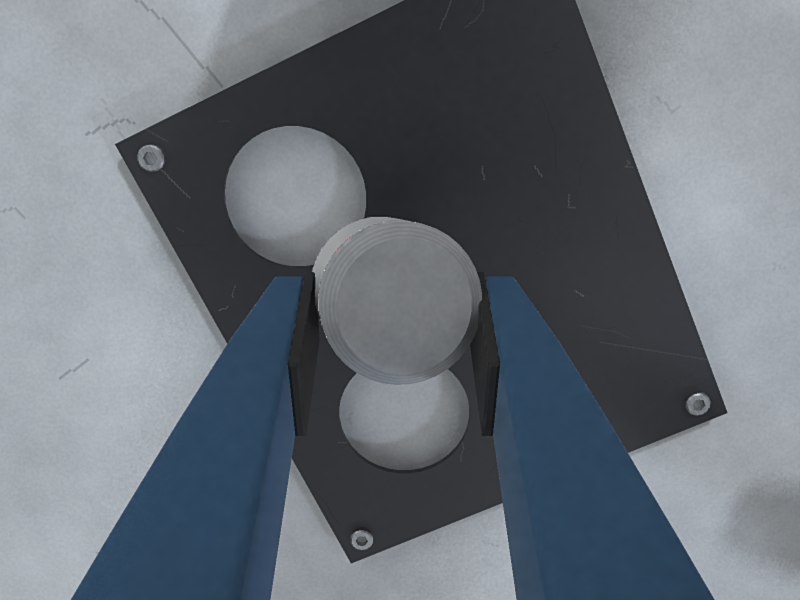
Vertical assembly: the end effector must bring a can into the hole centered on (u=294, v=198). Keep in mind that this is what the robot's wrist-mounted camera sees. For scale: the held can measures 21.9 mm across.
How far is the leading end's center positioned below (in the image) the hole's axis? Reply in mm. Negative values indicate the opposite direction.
8.6

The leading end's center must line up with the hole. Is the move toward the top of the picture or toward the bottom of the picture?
up

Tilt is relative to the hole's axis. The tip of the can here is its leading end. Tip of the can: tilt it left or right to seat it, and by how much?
Right by 9°

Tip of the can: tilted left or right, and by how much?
Left by 9°

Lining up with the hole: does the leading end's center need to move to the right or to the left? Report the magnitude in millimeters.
17.3 mm left

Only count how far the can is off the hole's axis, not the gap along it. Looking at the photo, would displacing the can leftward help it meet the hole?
Yes

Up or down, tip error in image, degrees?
Down 9°

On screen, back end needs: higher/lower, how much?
Lower, 9°
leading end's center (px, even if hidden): [376, 283]
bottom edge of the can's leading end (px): [378, 336]
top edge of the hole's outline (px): [292, 126]
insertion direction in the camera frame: [0.00, -0.29, 0.96]
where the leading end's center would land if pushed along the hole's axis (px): [380, 240]
